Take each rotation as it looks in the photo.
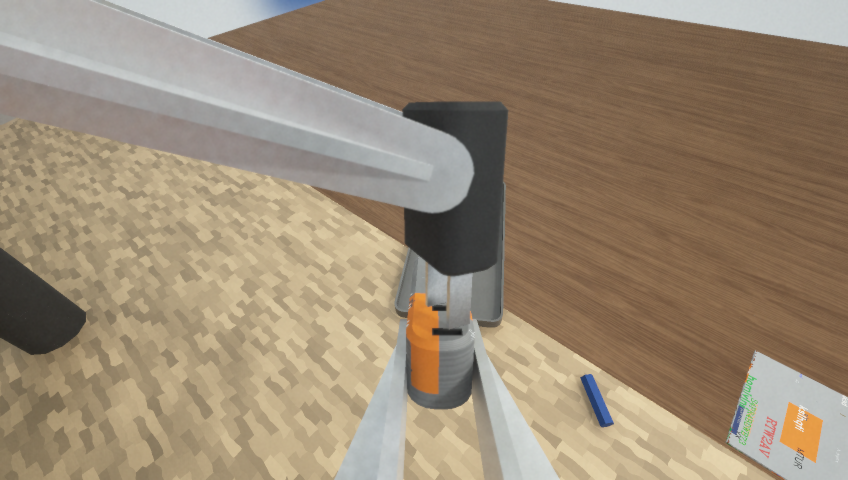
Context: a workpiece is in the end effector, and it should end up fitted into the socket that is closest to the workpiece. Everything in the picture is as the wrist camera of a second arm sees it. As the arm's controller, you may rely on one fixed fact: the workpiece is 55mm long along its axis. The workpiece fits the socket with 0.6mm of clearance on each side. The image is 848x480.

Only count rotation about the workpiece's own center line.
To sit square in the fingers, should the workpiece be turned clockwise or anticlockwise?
clockwise

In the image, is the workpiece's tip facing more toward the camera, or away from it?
away
